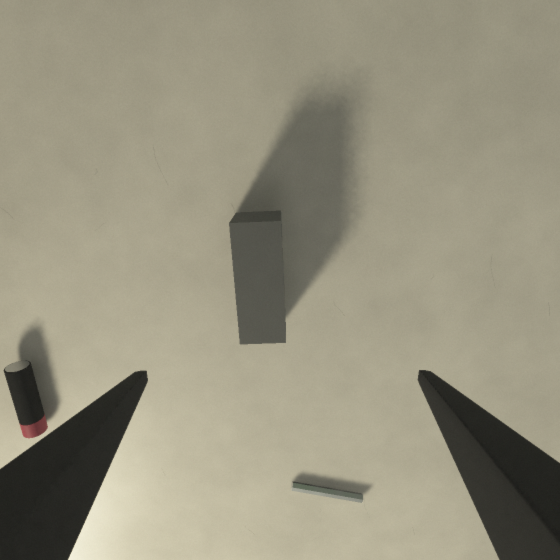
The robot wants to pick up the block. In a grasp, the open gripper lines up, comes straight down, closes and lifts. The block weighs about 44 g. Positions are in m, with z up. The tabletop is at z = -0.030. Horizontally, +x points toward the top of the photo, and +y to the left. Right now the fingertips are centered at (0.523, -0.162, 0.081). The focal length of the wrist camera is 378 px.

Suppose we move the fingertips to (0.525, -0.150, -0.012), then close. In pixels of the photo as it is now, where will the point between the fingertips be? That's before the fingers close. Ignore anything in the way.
(259, 272)

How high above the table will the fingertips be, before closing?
0.018 m

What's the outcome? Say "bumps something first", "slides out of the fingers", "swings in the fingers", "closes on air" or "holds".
holds

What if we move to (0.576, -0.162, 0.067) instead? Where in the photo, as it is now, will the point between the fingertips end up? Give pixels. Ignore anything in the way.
(282, 192)

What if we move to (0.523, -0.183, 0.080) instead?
(351, 372)
